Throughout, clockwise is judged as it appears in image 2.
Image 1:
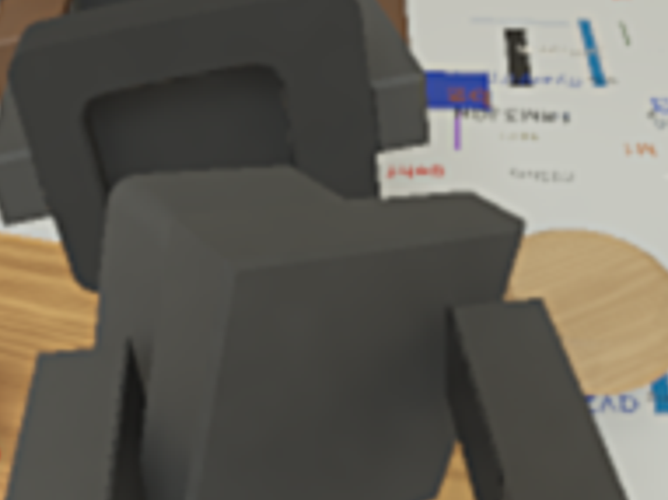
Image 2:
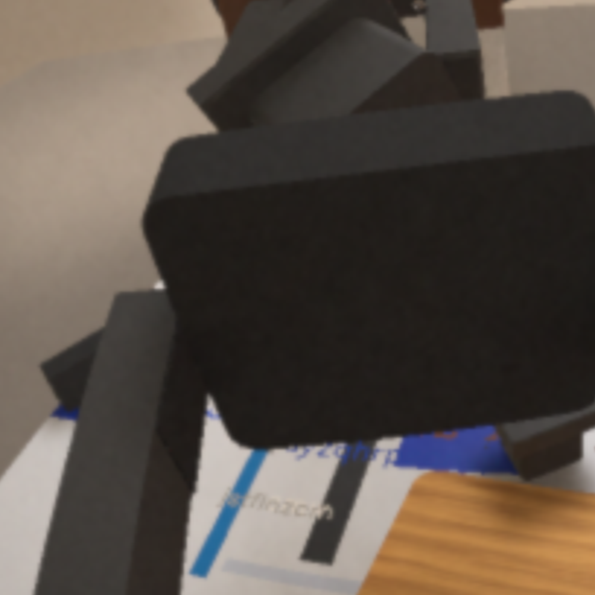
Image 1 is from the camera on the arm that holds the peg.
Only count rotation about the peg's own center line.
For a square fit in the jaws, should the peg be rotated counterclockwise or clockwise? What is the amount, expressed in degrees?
Clockwise, 19.9°
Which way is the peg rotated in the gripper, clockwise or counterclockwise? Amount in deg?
Counterclockwise, 19.9°
